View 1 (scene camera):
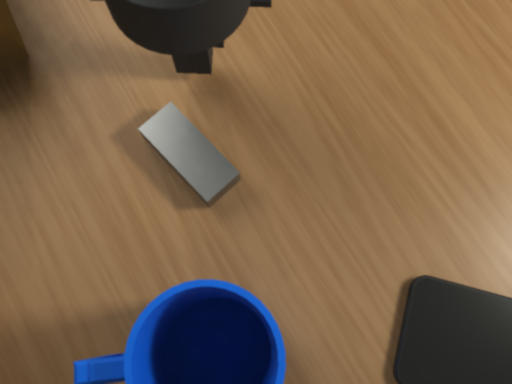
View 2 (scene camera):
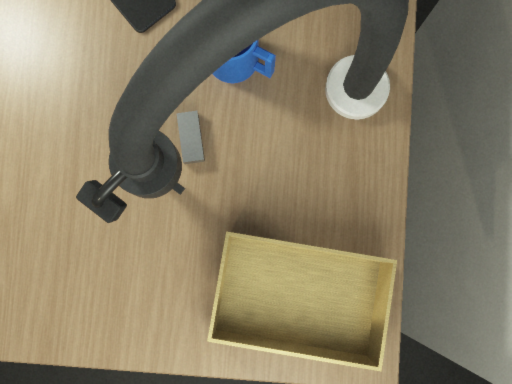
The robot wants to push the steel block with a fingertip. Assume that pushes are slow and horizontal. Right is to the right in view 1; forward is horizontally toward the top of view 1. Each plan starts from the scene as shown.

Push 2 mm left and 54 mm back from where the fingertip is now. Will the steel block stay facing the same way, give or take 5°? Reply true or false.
false

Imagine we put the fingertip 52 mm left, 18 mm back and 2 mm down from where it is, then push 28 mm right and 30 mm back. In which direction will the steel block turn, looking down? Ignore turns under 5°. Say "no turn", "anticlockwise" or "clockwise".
no turn

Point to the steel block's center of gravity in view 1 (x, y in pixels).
(190, 154)

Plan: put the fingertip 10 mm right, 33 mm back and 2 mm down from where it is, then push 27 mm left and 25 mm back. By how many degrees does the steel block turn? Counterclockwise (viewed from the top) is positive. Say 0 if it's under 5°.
43

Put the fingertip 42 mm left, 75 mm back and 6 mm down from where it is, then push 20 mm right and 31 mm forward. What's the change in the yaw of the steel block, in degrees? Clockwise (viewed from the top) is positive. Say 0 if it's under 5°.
39

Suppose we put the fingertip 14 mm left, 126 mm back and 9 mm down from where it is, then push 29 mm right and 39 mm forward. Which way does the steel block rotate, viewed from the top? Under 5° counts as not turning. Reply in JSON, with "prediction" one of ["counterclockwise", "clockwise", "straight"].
{"prediction": "counterclockwise"}

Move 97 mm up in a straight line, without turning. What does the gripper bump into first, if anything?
Nothing

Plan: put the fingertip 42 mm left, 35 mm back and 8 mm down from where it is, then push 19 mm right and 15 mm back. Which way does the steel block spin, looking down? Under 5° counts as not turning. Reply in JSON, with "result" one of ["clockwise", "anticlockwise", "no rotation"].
{"result": "no rotation"}

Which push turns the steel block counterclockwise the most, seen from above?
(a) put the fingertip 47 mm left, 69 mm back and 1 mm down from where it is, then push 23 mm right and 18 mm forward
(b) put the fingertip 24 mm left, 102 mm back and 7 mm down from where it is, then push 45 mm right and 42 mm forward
(b)

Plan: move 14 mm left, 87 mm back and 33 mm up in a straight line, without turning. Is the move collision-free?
Yes
